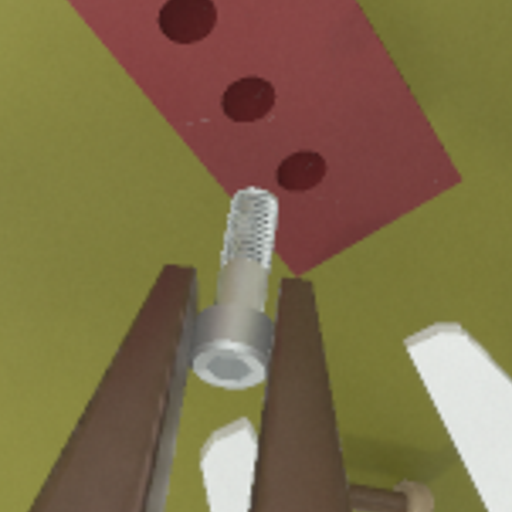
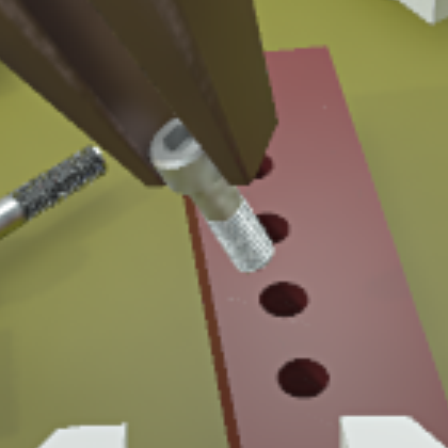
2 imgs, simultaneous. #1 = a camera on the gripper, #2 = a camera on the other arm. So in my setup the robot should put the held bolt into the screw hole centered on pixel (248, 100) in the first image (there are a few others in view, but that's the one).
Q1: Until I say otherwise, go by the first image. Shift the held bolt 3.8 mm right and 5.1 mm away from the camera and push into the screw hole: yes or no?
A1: No. That move goes the wrong way. Swing the held bolt's tail end 22° right and 5° toward the camera, pivoting on its leading end. Shift the held bolt 3.8 mm right and 5.1 mm toward the camera. Then guide it straight in.
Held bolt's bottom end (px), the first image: x=255, y=202
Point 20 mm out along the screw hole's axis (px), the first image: x=286, y=195
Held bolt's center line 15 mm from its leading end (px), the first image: x=239, y=301
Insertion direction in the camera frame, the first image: [-0.28, -0.62, 0.73]
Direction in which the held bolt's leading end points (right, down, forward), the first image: [0.08, -0.77, 0.64]
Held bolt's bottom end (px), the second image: x=254, y=256
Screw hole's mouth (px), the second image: x=283, y=299
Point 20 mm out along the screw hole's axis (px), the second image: x=284, y=197
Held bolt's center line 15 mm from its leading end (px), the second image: x=209, y=185
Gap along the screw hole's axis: 13.4 mm
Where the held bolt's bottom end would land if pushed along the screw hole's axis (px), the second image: x=255, y=323
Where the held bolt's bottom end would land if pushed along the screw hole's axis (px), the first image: x=232, y=139
